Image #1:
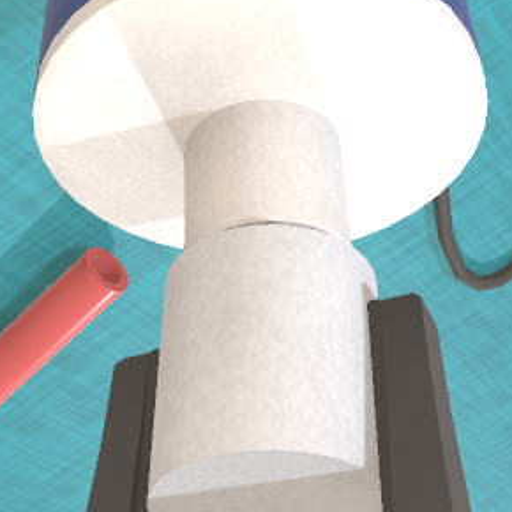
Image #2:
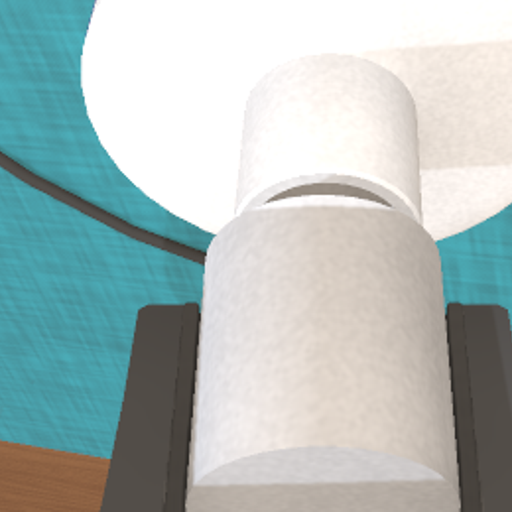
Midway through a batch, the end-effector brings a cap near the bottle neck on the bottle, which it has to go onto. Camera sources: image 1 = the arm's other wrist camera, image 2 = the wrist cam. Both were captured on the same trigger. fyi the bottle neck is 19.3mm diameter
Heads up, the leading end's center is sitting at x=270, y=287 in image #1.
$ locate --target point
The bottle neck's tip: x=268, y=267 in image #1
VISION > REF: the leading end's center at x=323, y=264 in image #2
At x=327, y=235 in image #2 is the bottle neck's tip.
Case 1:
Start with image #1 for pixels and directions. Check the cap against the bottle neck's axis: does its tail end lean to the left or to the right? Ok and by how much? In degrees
3° left
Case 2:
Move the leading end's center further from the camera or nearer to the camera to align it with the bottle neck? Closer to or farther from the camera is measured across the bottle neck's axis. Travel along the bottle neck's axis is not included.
Further
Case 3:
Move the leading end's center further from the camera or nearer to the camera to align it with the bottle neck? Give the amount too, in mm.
0.9 mm further
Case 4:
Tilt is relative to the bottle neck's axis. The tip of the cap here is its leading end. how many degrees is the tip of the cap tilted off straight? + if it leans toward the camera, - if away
-3°
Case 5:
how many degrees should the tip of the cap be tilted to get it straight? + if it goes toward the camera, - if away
+3°
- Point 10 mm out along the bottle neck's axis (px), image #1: x=273, y=347
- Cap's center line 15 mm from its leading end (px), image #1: x=270, y=411
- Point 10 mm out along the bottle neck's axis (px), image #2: x=325, y=317
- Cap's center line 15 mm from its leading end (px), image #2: x=323, y=403
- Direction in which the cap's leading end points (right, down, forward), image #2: [0.00, -0.71, 0.71]
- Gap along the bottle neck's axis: 3.1 mm
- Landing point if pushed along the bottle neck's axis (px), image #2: x=323, y=240
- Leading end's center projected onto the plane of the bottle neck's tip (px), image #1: x=269, y=263
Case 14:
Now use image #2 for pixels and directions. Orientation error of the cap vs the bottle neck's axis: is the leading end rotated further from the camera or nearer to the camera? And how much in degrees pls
4° nearer
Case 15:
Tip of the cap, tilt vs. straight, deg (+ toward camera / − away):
4°
